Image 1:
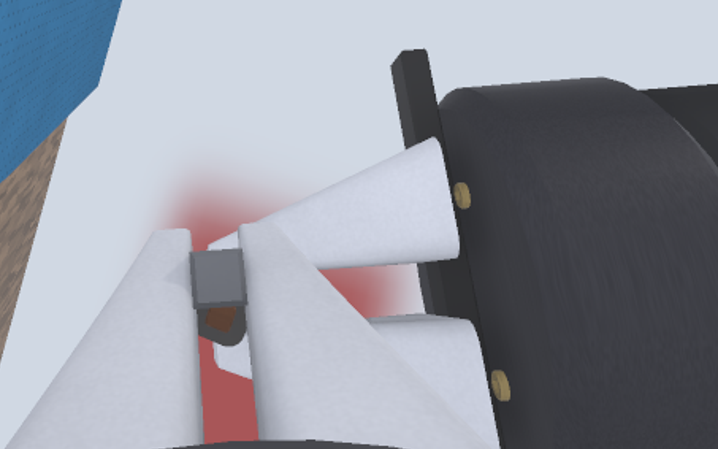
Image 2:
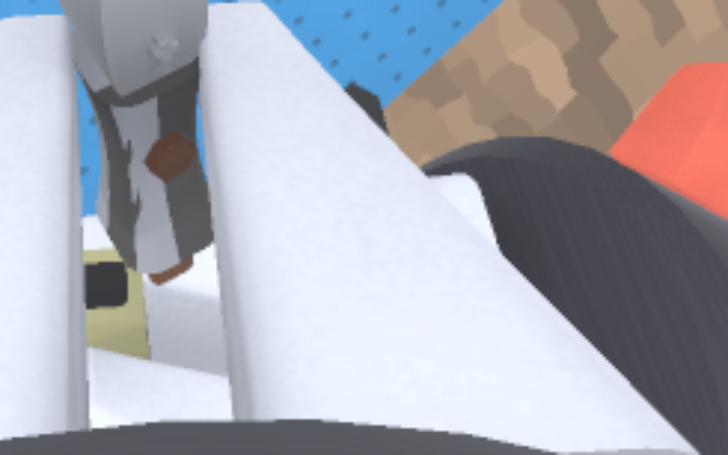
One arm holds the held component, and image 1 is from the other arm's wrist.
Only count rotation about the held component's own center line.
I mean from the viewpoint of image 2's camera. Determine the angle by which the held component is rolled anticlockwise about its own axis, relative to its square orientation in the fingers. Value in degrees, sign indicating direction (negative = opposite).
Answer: +25
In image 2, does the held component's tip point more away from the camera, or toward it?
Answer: away
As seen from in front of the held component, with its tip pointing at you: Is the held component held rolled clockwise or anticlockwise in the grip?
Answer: clockwise
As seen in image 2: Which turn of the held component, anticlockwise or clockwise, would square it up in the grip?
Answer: clockwise
